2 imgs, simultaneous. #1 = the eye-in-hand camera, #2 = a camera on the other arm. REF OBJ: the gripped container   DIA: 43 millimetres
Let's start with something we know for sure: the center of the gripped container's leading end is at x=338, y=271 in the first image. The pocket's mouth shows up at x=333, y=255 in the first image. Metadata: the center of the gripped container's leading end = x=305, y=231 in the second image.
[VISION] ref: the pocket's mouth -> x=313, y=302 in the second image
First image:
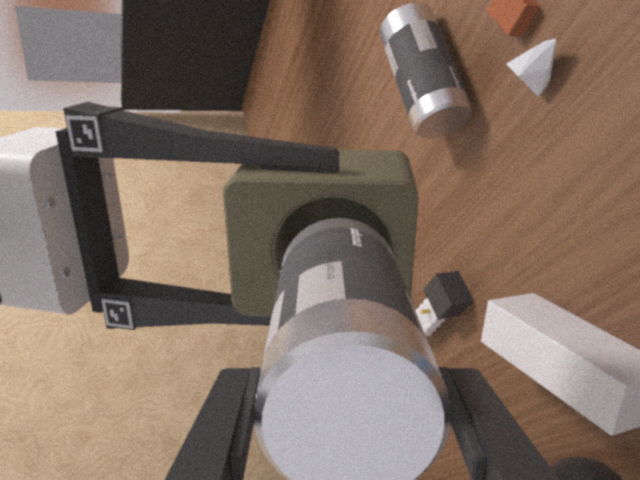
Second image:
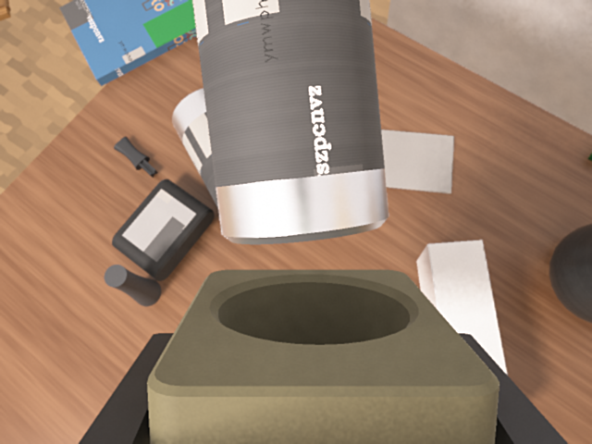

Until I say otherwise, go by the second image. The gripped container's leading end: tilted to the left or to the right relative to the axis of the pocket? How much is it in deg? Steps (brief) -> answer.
Leading end at x=305, y=231
50 mm back along its center line: x=284, y=33
If it were straight, that would be at x=306, y=28
The difference has a component of 23.0 px to the left
At about 4.07 px/mm, that's 23.0 / 4.07 = 5.7 mm
Its rear end leans asin(5.7 / 50) = 7° that way, so its leading end points to the right
Answer: right, 7°
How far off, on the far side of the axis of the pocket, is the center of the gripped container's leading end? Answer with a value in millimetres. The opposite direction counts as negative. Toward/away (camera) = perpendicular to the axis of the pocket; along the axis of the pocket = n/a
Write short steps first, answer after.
The second image: leading end at x=305, y=231, pocket at x=313, y=302
The first image: leading end at x=338, y=271, pocket at x=333, y=255
Let g be the gap along the axis, d the offset away from the second image's camera, and s the offset to the right in the second image
s ≈ -2.1 mm
In the second image it looks 18.1 mm out along the axis: 0.95 g + 0.33 d = 18.1
In the first image it looks 2.7 mm across the axis (right is positive): 1.0 d + 0.07 s = 2.7
Solving: g = 18.1 mm, d = 2.8 mm
Answer: 2.8
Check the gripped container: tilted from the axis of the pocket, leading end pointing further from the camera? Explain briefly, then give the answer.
If it were straight, the gripped container would be seen about 79° from end-on
It's seen about 84° from end-on
Its rear end leans 84 - 79 = 5° further from the camera, so its leading end points nearer to the camera
Answer: no
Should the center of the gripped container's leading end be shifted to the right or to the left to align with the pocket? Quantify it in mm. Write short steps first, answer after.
Leading end at x=305, y=231, pocket at x=313, y=302
Gap along the axis ≈ 18.1 mm
Pushed straight in, it lands at x=305, y=298
Its miss has a component of 8.0 px to the left
Scale that way ≈ 3.81 px/mm
Offset = 8.0 / 3.81 = 2.1 mm
Answer: right, 2.1 mm
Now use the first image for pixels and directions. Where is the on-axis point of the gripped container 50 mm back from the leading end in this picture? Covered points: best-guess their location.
x=344, y=332
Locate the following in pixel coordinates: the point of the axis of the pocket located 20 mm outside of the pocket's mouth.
x=330, y=277
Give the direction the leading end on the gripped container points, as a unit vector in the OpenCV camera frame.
[0.02, -0.30, 0.95]
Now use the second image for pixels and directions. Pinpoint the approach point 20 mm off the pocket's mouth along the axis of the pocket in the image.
x=313, y=226
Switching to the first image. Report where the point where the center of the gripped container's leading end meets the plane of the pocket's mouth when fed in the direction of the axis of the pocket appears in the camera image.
x=340, y=251
